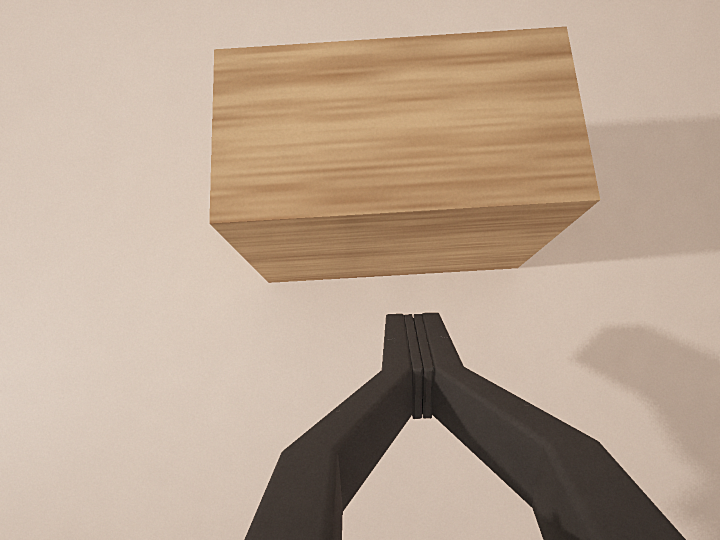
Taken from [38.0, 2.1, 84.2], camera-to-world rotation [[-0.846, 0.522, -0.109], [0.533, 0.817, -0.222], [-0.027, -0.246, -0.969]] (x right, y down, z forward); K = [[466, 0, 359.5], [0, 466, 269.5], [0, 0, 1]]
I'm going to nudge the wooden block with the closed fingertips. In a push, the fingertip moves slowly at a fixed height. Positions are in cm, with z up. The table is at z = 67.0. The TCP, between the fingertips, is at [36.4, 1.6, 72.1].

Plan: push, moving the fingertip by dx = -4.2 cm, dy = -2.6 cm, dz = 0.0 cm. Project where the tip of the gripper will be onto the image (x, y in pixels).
[484, 175]

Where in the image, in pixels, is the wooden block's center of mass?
[391, 177]

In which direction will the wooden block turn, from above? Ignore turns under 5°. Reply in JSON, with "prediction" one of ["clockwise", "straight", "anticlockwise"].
{"prediction": "anticlockwise"}
